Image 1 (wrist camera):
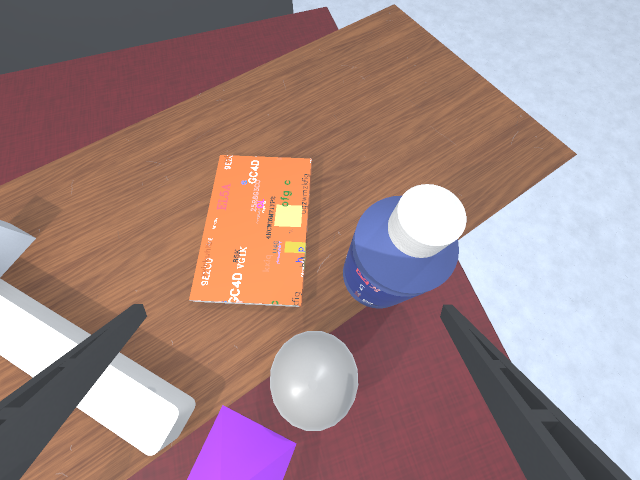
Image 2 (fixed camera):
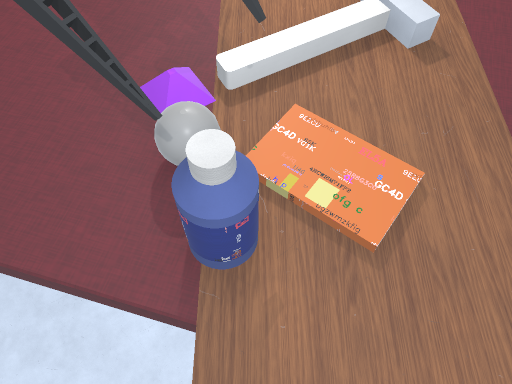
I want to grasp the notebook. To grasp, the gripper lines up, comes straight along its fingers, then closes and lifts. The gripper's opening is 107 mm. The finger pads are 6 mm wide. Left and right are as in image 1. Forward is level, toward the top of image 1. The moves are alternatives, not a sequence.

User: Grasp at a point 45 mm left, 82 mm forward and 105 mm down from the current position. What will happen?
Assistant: It's held firmly, and lifts cleanly.

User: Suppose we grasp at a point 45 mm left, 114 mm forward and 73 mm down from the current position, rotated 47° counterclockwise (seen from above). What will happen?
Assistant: The fingers miss it, and close on air.

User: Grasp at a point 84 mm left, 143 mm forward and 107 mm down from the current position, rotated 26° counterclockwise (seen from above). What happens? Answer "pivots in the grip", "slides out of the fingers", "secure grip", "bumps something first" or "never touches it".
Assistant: slides out of the fingers
